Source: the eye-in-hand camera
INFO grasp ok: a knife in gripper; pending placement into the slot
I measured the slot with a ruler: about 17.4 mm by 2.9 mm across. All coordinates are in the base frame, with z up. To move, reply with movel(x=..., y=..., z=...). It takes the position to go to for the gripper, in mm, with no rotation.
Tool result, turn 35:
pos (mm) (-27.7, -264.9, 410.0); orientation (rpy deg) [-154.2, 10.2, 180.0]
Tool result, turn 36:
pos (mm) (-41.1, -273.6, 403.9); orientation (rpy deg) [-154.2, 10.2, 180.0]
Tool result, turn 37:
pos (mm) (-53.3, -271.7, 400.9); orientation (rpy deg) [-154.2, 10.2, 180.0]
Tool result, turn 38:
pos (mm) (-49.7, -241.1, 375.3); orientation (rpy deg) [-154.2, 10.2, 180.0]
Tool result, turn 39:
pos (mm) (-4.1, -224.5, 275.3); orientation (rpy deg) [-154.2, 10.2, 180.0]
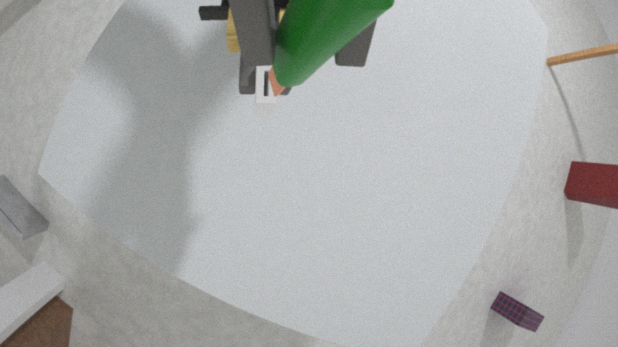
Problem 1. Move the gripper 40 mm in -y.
movel(x=-4.1, y=-264.5, z=275.3)
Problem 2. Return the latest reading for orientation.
[-154.2, 10.2, 180.0]
